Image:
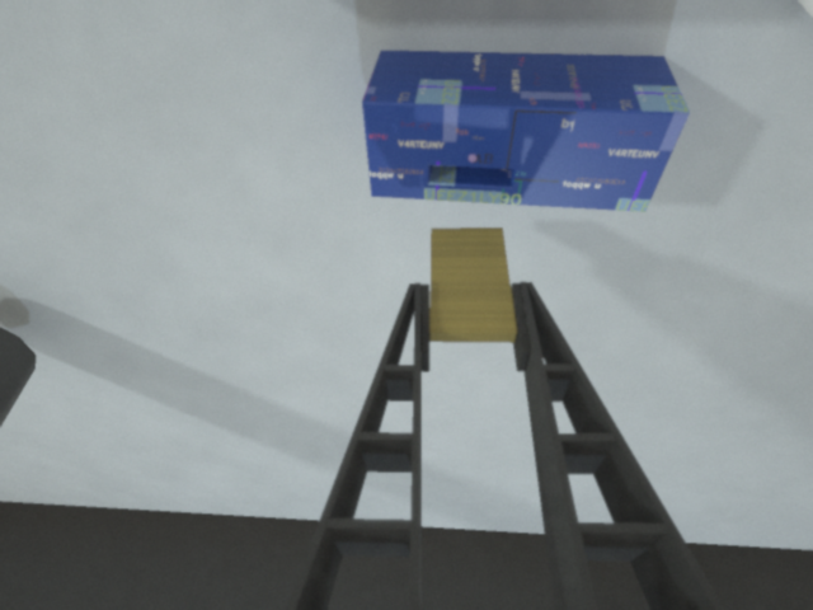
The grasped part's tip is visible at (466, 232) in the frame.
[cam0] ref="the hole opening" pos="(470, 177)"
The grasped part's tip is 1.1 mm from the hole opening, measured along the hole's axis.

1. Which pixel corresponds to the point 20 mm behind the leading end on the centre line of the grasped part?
(469, 282)

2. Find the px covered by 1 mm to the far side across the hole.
3.2

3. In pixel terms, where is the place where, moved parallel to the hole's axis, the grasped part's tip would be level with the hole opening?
(466, 230)

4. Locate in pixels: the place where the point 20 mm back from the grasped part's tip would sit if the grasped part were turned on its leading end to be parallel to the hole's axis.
(462, 282)

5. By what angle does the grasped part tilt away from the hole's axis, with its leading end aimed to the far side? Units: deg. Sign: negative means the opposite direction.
0.4

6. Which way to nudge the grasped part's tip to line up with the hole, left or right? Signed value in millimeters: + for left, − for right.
0

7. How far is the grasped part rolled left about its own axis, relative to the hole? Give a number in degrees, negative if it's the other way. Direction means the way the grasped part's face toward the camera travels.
0.7

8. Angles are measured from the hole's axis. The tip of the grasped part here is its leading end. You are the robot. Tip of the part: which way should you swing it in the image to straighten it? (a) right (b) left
a

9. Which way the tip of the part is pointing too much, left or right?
It points too much to the left.

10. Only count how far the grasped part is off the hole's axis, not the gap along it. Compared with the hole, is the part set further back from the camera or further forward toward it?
Further back

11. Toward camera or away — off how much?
19 mm away from the camera.

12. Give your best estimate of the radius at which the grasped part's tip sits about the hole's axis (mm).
19
